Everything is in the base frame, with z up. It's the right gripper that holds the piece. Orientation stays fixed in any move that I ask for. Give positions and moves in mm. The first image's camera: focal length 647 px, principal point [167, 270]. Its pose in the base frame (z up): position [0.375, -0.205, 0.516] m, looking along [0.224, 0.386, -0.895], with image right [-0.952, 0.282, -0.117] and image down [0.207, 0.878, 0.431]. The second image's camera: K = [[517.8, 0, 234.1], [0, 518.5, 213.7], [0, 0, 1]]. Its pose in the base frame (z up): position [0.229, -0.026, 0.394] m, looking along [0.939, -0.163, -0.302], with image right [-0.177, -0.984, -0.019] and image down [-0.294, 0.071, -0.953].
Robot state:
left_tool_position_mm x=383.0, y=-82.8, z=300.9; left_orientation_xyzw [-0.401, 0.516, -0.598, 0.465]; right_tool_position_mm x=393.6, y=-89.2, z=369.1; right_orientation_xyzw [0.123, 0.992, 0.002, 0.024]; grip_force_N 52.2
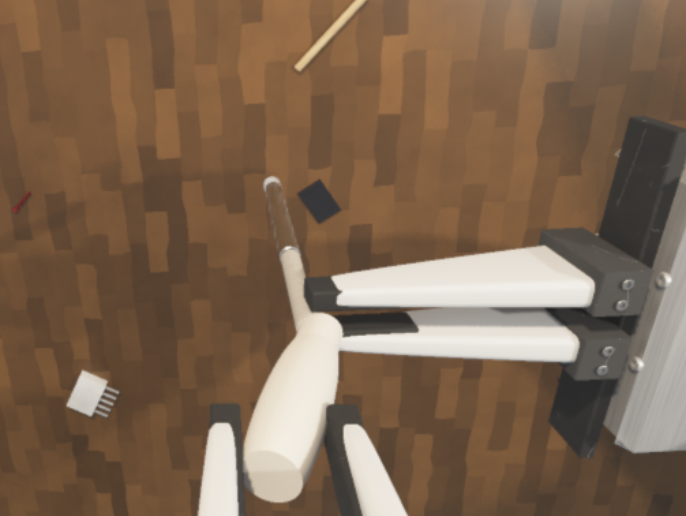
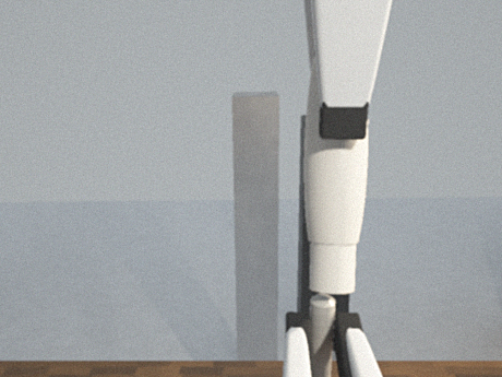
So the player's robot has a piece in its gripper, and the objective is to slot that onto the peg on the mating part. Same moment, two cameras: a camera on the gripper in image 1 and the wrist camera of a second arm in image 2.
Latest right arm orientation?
[0.123, 0.992, 0.002, 0.024]
